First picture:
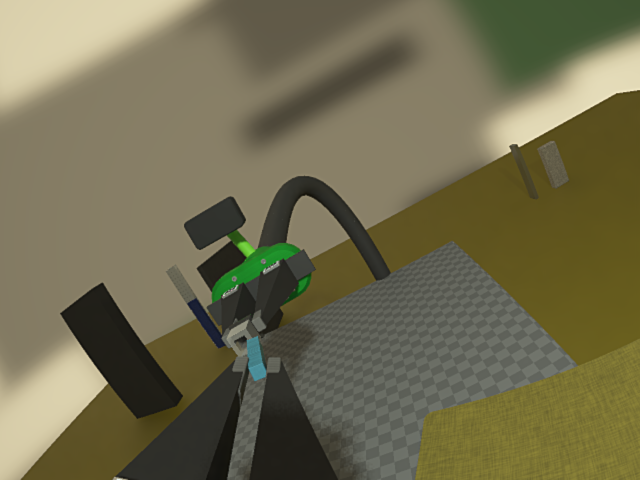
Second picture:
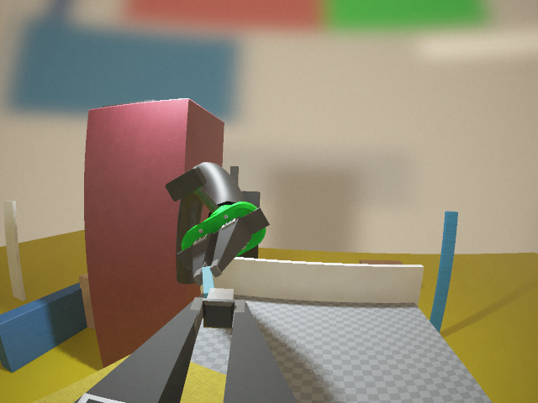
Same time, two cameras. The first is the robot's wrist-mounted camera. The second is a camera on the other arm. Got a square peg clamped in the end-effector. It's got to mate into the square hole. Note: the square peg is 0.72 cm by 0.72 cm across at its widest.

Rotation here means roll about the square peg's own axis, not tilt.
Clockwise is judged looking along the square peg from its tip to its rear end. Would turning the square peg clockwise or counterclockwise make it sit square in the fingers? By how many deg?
counterclockwise, 21.8°
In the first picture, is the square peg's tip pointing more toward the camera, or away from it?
away
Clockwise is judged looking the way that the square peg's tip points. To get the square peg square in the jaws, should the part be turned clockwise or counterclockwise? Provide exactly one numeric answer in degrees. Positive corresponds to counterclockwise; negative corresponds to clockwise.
-21.8
